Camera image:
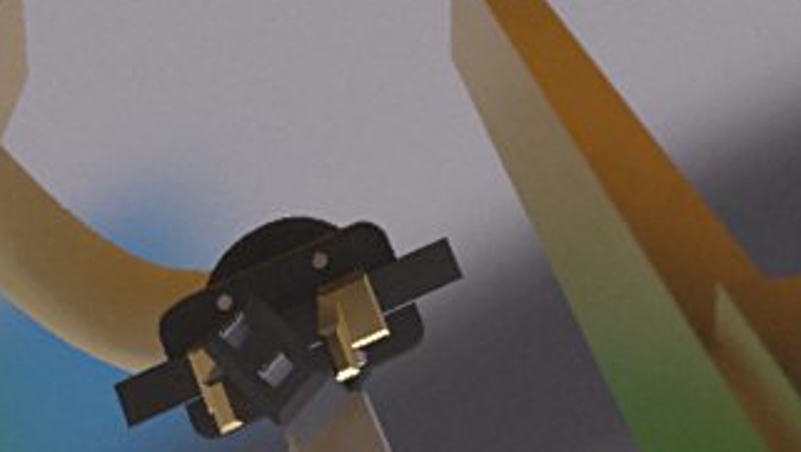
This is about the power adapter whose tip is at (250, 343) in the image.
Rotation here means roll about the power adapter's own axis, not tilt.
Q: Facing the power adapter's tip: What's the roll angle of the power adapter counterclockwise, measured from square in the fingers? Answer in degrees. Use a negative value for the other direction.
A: 25
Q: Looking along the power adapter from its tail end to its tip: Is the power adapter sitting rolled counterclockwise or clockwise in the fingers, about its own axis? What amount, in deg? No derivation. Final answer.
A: 25° clockwise
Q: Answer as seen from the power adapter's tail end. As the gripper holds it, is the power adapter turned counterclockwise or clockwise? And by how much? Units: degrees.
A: 25° clockwise
